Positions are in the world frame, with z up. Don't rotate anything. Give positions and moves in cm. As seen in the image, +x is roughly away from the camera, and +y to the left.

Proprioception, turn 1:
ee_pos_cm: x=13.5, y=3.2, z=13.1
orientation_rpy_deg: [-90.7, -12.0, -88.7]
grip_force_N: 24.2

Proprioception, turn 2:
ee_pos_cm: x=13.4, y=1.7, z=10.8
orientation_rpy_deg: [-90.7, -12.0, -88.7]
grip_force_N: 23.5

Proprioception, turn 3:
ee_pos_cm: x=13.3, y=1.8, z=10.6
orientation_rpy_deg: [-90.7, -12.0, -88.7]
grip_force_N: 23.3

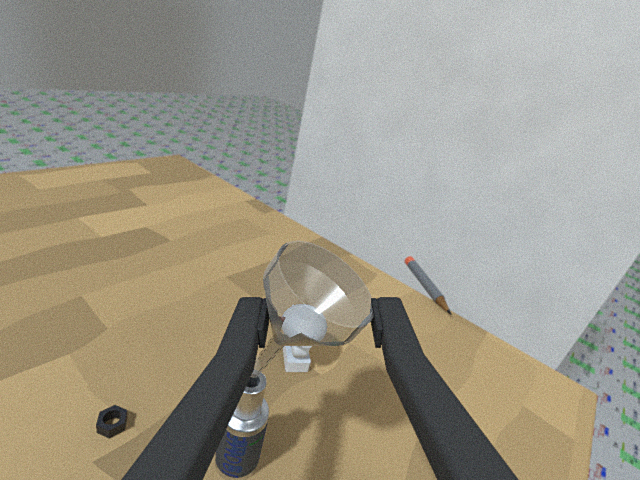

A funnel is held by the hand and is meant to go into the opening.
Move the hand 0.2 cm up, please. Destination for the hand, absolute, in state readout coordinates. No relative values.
x=13.3, y=1.8, z=10.8
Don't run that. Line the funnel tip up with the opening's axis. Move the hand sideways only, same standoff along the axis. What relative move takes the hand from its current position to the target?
x=0.1, y=0.0, z=0.0
